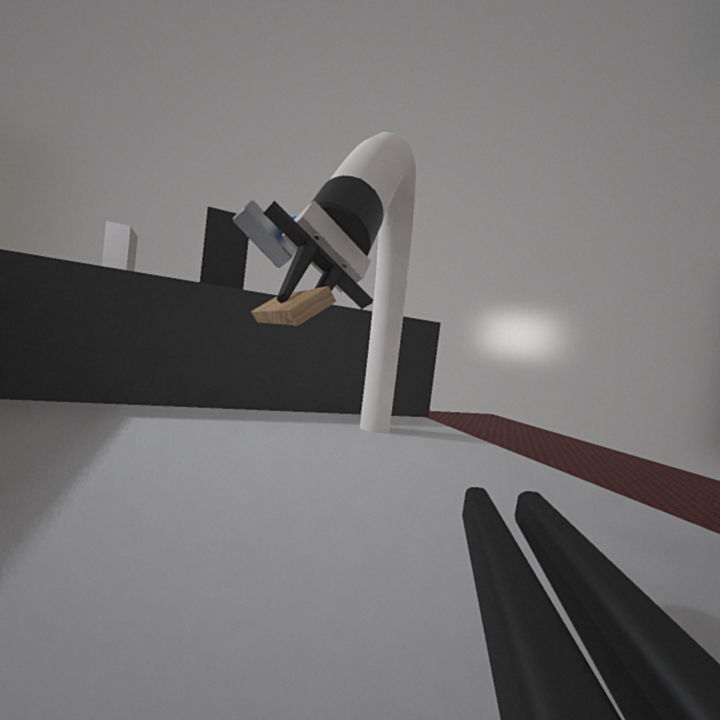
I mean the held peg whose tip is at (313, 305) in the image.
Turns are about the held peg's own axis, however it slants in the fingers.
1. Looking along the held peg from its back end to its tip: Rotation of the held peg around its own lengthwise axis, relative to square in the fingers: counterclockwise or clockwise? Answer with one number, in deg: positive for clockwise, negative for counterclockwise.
-19.8
